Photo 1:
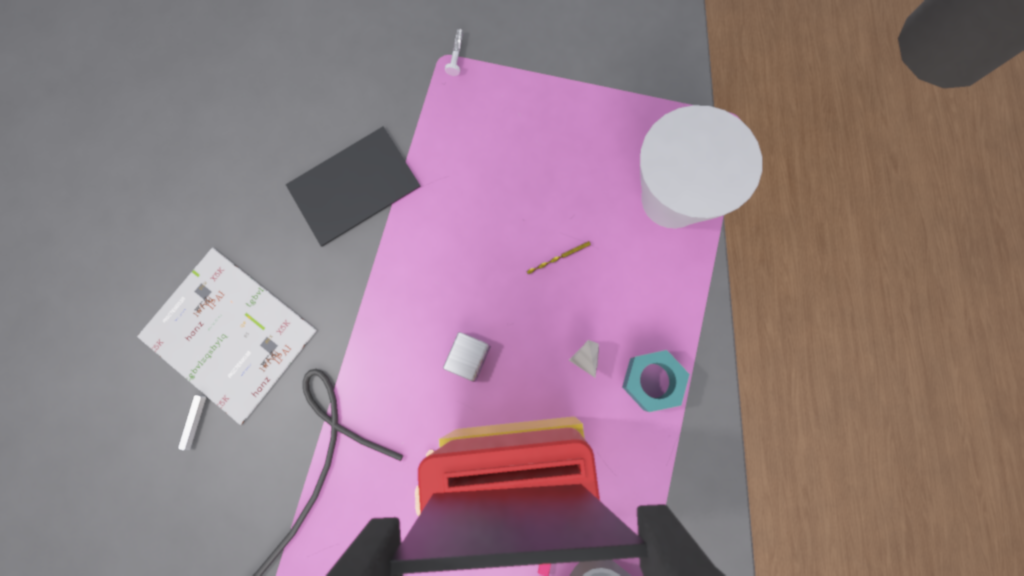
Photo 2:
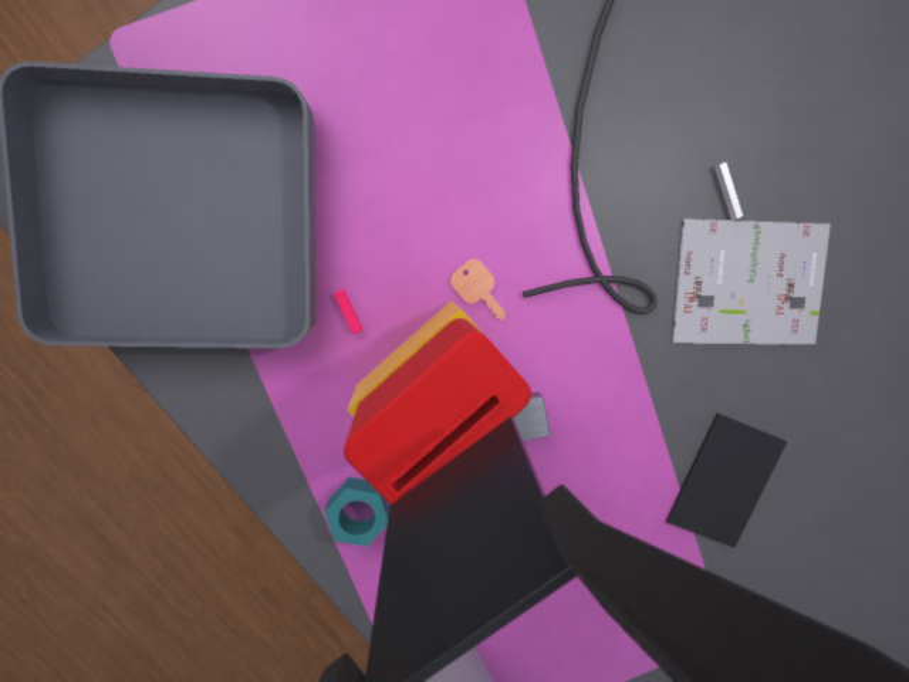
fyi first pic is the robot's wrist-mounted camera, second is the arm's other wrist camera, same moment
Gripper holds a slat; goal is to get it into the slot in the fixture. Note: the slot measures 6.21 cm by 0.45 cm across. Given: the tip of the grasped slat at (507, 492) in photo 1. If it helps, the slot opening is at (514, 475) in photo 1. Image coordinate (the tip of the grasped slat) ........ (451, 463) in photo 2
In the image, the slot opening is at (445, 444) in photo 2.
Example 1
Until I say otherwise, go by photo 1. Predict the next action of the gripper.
Swing the slat's back end 5.1° left and 2.1° down in the image, pivoting on its tip. Turn it 3.1° counterclockwise, as seen from its back end. Shift the slat 1.2 mm right and 1.5 mm up in the image. Then slide it straight in.
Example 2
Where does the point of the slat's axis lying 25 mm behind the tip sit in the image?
(510, 504)
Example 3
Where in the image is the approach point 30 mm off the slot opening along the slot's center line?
(510, 489)
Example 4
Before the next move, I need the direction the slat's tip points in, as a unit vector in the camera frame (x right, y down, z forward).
[-0.04, 0.22, 0.98]
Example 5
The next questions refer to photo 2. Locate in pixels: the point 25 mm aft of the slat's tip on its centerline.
(454, 496)
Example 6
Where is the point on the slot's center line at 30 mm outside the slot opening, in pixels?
(451, 470)
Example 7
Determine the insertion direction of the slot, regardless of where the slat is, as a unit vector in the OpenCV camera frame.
[-0.10, -0.15, 0.98]
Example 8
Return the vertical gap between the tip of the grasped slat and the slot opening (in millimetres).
28.4
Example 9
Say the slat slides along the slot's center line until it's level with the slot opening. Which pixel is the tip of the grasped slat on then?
(445, 440)
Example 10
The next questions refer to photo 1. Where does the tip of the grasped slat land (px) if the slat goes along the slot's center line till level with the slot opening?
(511, 479)
